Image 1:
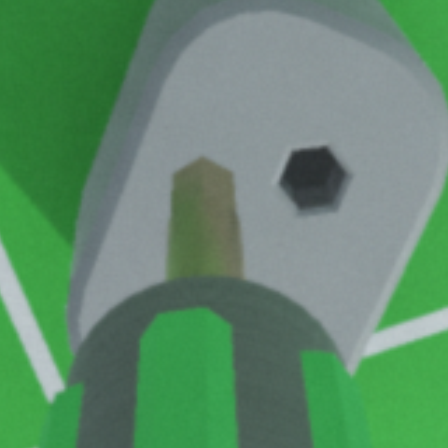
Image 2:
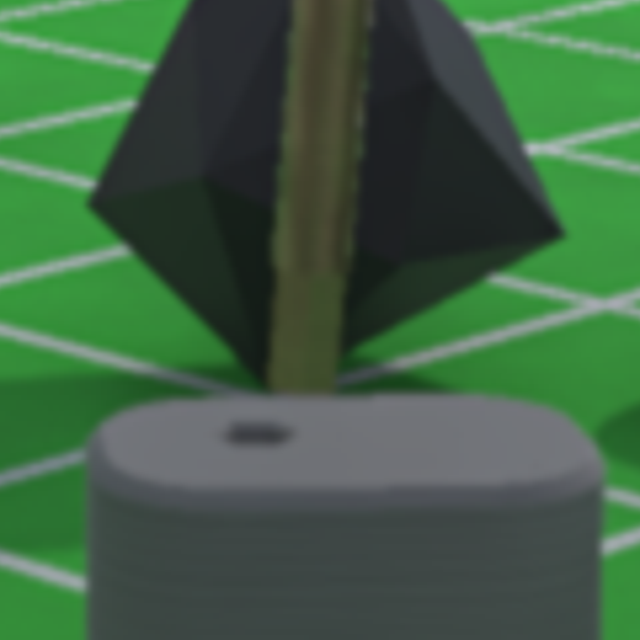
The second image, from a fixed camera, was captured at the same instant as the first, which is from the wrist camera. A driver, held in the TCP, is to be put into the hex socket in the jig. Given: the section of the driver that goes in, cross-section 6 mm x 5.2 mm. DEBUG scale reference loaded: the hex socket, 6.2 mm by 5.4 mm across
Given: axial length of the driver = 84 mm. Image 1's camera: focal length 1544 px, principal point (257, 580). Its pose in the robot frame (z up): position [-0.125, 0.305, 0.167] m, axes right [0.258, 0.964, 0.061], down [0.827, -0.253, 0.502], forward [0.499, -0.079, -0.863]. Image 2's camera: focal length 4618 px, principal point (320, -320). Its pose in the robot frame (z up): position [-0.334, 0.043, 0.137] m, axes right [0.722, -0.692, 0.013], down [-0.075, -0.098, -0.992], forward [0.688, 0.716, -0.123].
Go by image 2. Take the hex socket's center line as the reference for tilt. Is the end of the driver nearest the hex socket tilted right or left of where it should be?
left

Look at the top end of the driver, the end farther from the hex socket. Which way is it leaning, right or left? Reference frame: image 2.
Right

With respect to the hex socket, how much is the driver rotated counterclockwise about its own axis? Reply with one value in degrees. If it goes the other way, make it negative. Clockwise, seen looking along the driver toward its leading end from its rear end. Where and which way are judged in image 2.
24

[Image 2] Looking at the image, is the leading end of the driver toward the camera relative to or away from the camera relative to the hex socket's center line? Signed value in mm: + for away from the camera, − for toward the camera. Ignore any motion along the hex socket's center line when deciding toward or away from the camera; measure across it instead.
-9

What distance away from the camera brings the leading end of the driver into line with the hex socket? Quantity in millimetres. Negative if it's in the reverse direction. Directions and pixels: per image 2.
9

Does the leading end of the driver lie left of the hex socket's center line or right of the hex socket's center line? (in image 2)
right

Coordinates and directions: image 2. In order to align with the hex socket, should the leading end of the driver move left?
yes
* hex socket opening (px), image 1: (312, 179)
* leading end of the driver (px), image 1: (203, 189)
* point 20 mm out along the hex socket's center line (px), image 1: (336, 251)
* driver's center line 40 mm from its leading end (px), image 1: (208, 407)
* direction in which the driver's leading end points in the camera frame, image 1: [-0.04, -0.55, 0.83]
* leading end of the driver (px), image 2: (301, 389)
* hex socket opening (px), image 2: (254, 432)
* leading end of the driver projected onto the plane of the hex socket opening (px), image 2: (300, 466)
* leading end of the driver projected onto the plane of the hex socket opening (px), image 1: (201, 168)
